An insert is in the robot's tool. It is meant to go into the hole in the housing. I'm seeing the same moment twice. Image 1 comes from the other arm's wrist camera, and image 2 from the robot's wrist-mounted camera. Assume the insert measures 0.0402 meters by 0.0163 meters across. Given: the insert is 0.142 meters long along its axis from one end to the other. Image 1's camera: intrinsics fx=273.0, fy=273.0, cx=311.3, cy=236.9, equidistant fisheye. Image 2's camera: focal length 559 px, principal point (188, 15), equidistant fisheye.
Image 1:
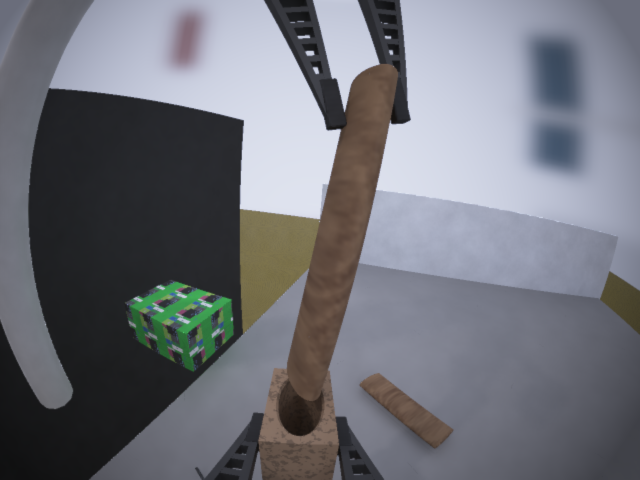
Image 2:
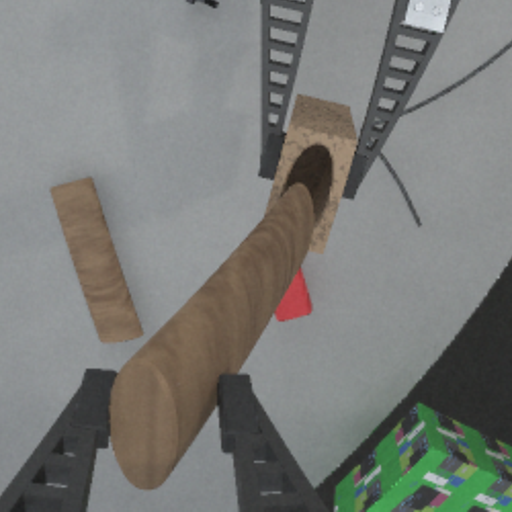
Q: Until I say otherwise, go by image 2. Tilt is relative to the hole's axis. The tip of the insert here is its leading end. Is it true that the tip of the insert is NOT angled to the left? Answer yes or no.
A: yes
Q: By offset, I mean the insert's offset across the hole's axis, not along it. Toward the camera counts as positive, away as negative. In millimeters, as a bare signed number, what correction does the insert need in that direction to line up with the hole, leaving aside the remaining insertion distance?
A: 14.9
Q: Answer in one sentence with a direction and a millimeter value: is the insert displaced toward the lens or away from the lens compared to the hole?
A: It is displaced 14.9 mm away from the lens.
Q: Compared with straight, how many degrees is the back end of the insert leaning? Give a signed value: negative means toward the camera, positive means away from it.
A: -3°
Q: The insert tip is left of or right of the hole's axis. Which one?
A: Left
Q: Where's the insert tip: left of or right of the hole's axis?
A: Left
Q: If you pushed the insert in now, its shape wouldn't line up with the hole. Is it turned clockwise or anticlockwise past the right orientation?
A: It's turned anticlockwise past it.
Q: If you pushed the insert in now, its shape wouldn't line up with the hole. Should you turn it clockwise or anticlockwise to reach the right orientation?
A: Turn it clockwise.
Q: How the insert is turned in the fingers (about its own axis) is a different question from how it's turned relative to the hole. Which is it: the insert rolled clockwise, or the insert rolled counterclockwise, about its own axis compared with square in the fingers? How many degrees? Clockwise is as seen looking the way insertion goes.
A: Clockwise, 1 degree
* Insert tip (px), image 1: (303, 375)
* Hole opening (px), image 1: (300, 401)
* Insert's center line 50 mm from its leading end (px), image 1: (327, 282)
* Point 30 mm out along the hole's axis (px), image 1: (302, 345)
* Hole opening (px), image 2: (306, 191)
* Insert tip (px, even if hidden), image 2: (295, 226)
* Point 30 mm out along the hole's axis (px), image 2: (304, 218)
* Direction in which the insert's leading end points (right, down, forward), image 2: [0.39, 0.02, 0.92]
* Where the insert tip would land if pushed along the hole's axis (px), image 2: (295, 222)
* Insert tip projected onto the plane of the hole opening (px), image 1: (302, 382)
